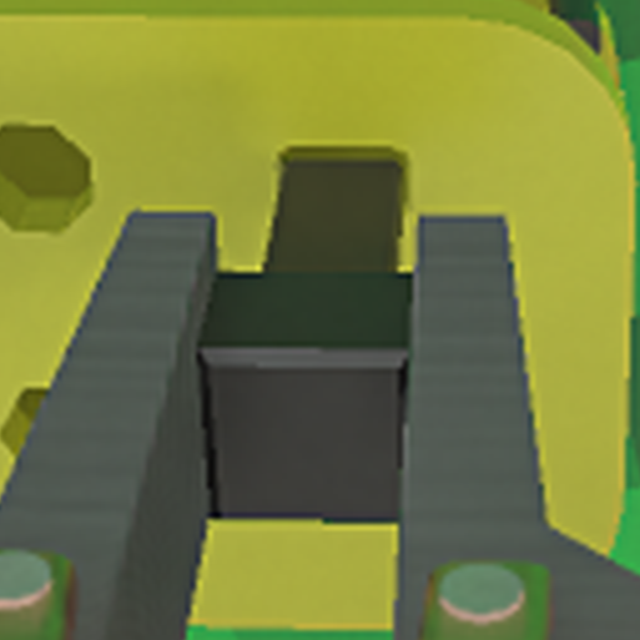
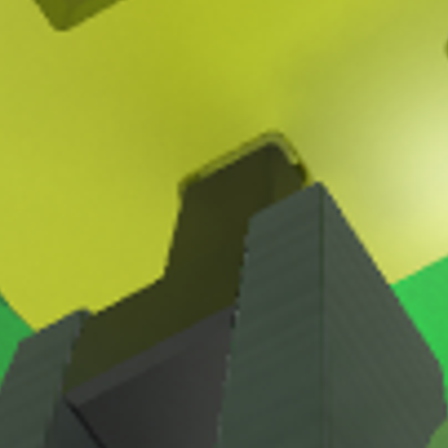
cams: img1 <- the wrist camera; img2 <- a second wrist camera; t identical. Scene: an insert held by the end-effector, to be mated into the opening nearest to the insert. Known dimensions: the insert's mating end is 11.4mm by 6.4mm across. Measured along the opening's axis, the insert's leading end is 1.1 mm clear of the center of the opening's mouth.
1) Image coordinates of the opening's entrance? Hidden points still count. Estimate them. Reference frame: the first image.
(343, 183)
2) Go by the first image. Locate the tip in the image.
(343, 189)
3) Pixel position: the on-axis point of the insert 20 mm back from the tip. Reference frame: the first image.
(328, 292)
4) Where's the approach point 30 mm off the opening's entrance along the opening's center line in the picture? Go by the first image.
(320, 345)
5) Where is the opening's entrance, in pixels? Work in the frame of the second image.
(244, 185)
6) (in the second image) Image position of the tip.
(243, 190)
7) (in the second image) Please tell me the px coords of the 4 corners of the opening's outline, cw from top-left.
(177, 185), (277, 131), (311, 184), (212, 237)
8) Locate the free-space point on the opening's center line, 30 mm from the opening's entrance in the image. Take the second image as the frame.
(219, 338)
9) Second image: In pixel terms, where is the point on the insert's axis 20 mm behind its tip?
(226, 287)
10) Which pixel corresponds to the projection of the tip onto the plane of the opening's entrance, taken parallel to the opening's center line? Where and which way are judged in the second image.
(243, 185)
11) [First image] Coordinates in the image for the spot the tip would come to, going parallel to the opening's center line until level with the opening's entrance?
(344, 183)
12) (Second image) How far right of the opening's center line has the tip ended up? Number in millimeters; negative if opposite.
0
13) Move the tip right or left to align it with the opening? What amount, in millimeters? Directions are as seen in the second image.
0 mm
